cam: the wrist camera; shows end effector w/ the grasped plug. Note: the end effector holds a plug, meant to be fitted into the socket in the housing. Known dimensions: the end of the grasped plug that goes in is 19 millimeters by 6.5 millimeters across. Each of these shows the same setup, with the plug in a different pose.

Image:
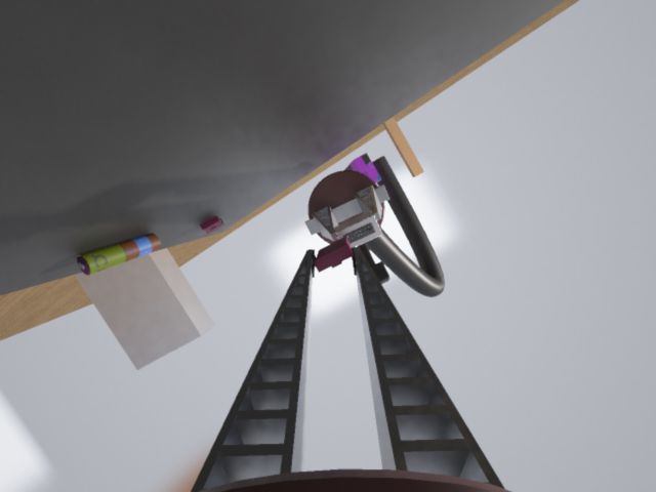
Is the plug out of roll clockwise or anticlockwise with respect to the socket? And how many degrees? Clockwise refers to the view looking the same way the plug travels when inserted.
Anticlockwise, 2 degrees

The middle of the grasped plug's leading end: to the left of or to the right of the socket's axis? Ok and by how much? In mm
Left, 15.3 mm

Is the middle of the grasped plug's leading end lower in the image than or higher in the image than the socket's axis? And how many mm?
Lower, 7.8 mm

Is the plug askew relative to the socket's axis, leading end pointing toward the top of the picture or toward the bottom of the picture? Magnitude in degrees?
Down, 1 degree

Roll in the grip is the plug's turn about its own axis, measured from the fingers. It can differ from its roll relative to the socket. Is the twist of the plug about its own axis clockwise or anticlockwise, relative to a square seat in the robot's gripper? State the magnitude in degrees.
Anticlockwise, 24 degrees

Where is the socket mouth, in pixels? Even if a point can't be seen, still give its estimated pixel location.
x=359, y=233

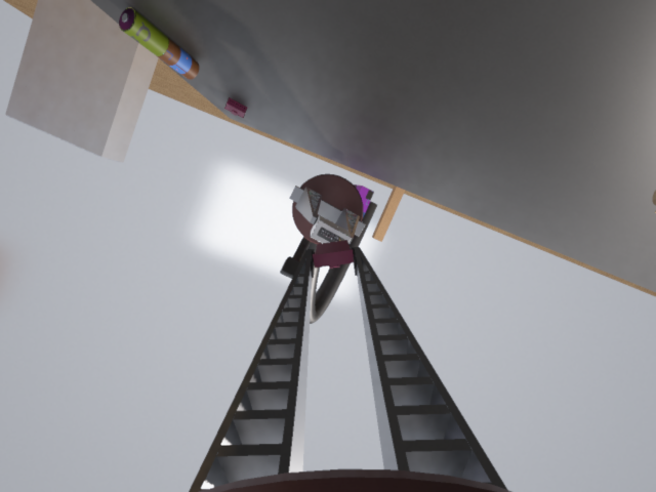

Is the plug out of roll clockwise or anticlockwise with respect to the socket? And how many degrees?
Anticlockwise, 37 degrees

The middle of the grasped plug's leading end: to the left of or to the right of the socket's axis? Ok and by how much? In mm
Right, 0.1 mm

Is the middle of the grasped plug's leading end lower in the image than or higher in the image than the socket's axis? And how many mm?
Lower, 0.1 mm

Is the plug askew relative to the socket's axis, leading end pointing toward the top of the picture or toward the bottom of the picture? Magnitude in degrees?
Down, 1 degree

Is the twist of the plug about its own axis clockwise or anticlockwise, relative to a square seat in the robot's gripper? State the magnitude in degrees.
Anticlockwise, 5 degrees

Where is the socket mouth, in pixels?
x=330, y=237
